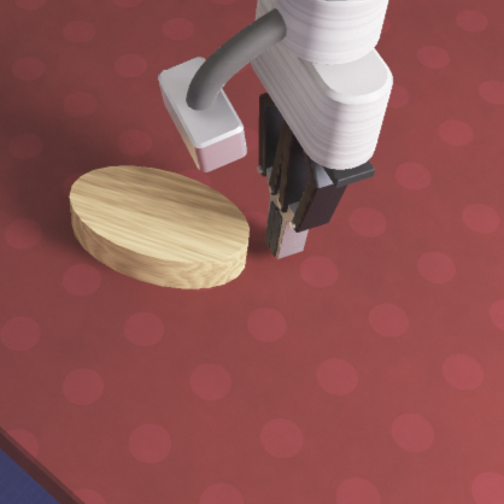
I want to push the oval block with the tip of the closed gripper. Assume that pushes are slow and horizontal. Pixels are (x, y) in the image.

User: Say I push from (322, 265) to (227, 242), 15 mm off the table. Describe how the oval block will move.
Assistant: It slides along with almost no turn.
